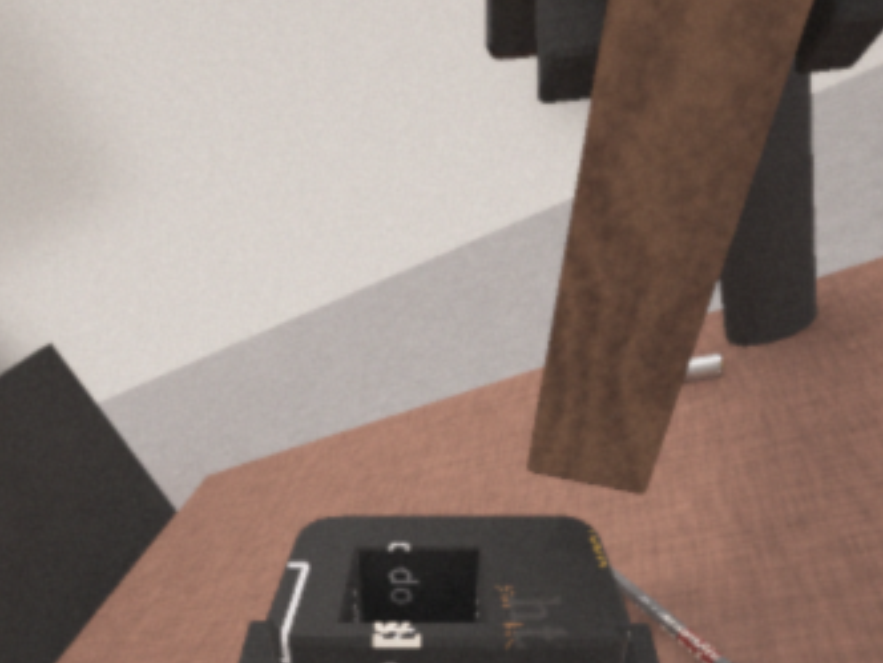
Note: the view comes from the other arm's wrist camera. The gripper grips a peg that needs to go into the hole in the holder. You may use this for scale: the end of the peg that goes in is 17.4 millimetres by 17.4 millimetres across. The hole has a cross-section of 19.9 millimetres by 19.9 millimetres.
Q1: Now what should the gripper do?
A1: Swing the peg's rear end 4 degrees to the left and 8 degrees away from the viewer, pivoting on its tip. Roll it 17 degrees anticlockwise, as seen from its rear end. Shift the peg 25.6 mm to the left and 18.6 mm toward the viewer. Then push it straight in.
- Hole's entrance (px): (414, 581)
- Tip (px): (591, 457)
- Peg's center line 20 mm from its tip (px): (624, 326)
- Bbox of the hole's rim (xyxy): [341, 547, 483, 621]
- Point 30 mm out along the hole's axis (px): (409, 379)
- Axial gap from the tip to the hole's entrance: 12.6 mm
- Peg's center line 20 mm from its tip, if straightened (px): (612, 320)
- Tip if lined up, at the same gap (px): (412, 506)
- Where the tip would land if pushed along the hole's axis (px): (580, 528)
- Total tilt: 9 degrees
